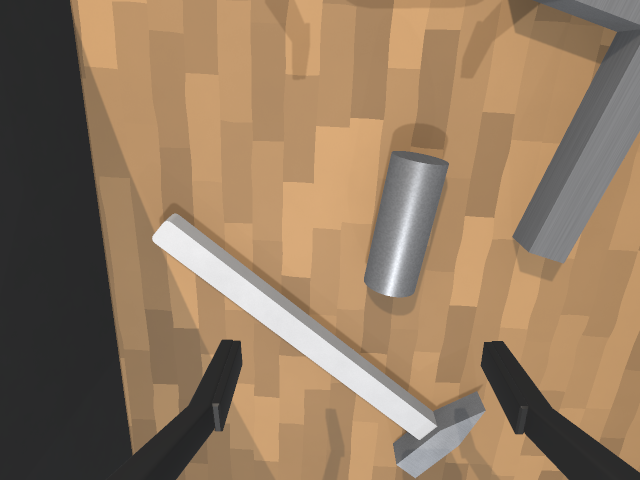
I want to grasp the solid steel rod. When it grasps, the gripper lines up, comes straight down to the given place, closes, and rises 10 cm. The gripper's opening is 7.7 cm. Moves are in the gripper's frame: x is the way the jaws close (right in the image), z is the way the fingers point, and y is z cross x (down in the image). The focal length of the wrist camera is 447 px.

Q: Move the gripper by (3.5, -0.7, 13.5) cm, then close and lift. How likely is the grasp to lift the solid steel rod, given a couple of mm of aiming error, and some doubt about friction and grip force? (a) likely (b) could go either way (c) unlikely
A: b
